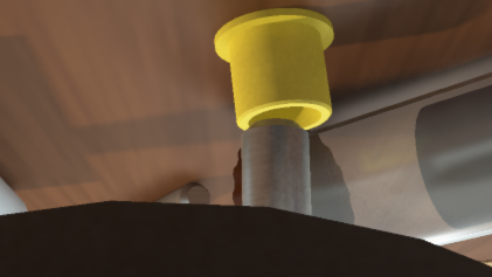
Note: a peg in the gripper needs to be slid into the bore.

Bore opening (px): [285, 119]
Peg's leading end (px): [274, 125]
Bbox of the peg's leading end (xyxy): [251, 118, 297, 132]
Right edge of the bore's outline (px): [321, 115]
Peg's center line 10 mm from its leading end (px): [276, 198]
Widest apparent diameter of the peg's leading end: 46 px
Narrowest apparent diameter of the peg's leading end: 14 px
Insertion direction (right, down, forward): [-0.13, -0.95, 0.26]
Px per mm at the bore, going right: 6.6
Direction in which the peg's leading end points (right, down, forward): [-0.04, -0.97, 0.24]
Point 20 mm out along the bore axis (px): [302, 249]
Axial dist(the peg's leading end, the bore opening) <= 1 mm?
No
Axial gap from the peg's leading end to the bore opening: 4.8 mm
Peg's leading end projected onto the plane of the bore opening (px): [270, 92]
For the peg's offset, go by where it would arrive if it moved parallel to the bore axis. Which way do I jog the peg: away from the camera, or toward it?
away
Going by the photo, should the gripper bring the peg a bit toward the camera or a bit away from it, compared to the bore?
A bit away from the camera, 12.1 mm.
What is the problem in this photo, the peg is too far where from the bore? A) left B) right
A
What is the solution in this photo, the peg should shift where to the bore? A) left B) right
B
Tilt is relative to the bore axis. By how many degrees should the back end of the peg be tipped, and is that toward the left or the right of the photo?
6°, toward the right.
